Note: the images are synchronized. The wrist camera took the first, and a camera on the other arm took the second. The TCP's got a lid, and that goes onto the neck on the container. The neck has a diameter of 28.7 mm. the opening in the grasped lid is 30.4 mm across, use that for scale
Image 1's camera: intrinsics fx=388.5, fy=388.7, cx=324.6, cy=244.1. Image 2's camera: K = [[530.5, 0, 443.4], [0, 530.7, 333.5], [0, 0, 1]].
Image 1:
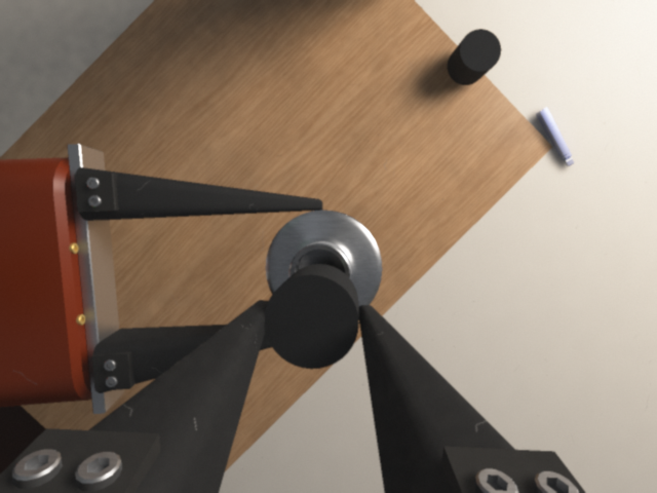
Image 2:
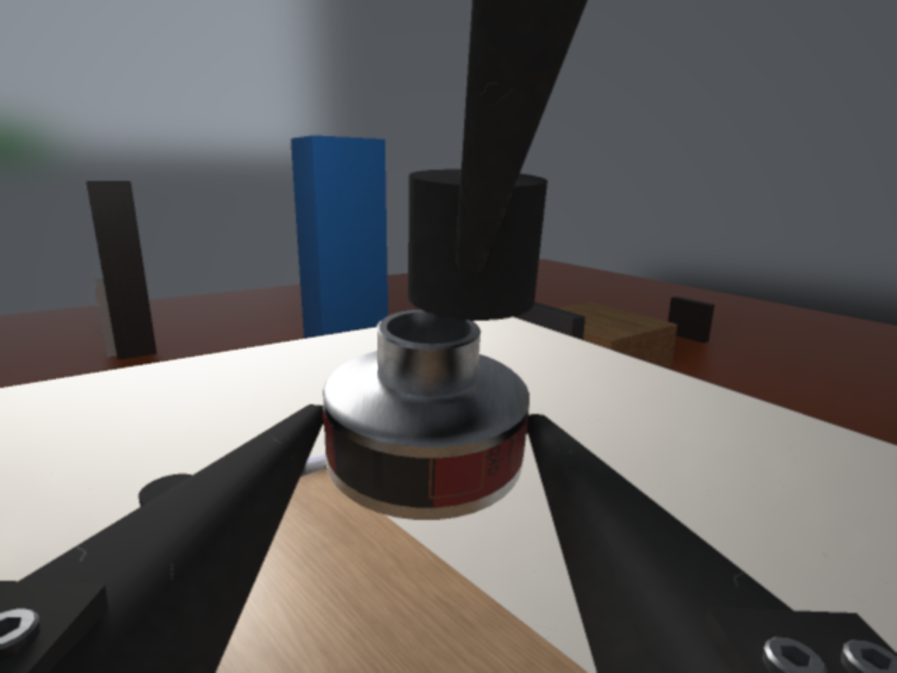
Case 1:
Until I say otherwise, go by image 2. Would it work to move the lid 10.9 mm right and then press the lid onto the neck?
Not yet. That move goes the wrong way. Move the lid 10.9 mm left. Then slide it straight on.
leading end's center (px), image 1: [319, 302]
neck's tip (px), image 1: [319, 274]
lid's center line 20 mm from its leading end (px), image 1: [314, 314]
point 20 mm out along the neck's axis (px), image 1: [315, 282]
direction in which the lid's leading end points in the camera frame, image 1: [0.08, -0.07, 0.99]
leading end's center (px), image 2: [470, 298]
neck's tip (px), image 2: [429, 326]
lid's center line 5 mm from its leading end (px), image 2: [471, 280]
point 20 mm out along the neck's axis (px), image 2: [431, 255]
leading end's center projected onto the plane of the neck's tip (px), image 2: [468, 327]
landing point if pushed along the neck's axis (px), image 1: [321, 298]
